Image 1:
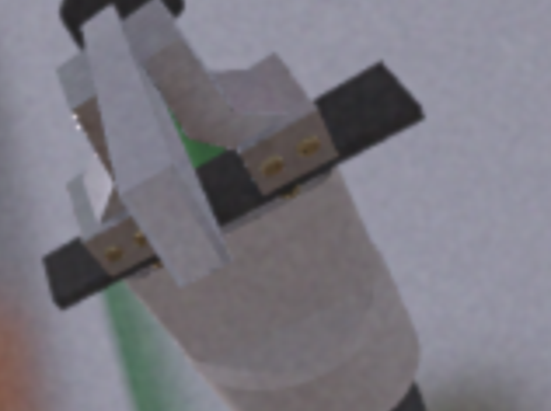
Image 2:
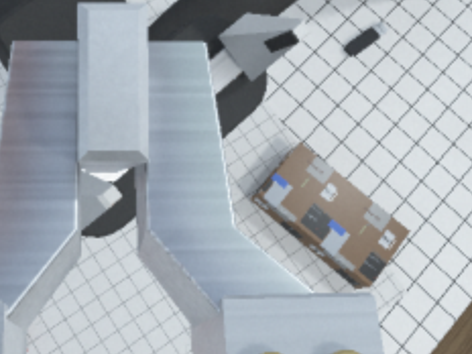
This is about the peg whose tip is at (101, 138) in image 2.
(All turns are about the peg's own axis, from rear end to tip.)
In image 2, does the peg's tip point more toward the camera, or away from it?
Away
